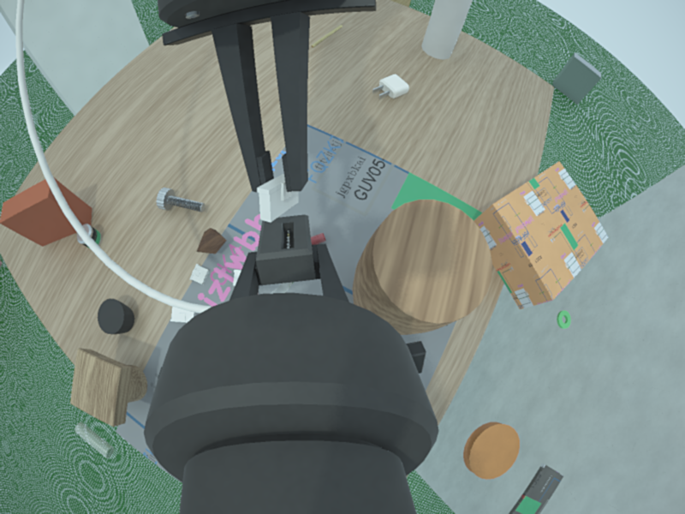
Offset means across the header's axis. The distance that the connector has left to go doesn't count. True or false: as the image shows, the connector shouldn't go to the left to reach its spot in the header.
True
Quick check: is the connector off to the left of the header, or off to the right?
It's off to the left.
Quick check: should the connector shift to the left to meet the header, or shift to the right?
It should shift to the right.
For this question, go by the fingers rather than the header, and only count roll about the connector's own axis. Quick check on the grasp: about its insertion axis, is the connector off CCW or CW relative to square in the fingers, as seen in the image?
CW
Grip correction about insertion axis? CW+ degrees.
-15°
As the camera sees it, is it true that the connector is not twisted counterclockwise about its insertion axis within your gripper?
Yes
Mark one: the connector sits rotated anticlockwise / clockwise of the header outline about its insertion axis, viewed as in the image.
clockwise
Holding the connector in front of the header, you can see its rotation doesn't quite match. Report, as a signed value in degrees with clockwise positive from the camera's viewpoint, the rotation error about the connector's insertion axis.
+31 degrees
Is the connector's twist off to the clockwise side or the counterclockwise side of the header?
clockwise
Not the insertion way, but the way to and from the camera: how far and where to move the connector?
3.9 mm closer to the camera
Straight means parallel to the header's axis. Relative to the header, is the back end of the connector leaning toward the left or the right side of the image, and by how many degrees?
Toward the right side, 6 degrees
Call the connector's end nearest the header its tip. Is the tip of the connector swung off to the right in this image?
No.
